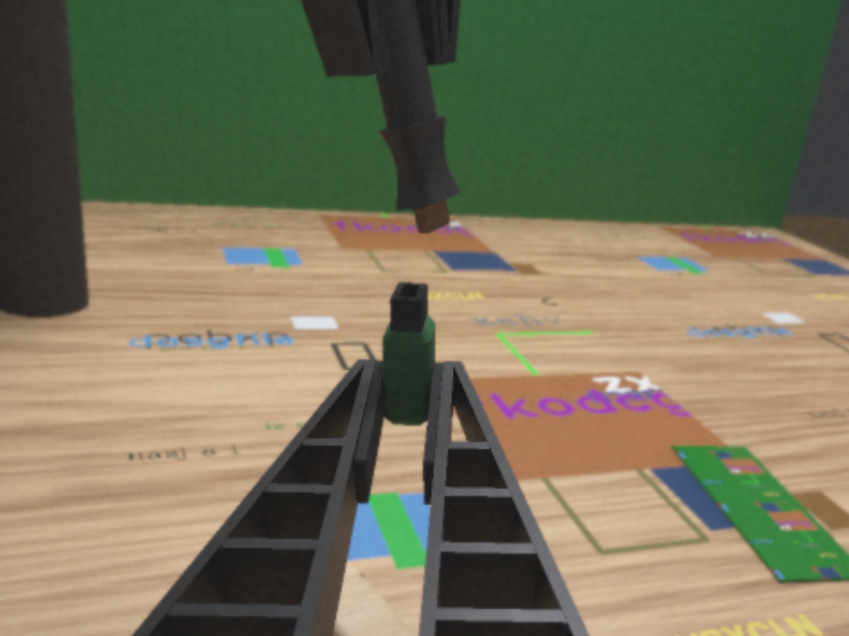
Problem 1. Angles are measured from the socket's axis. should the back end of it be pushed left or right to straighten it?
right

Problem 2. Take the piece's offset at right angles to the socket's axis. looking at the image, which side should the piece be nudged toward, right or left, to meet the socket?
left

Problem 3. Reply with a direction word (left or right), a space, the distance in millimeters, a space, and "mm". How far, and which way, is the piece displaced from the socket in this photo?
right 4.6 mm

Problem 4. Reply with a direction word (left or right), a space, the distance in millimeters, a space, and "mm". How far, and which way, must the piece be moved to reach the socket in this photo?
left 4.6 mm
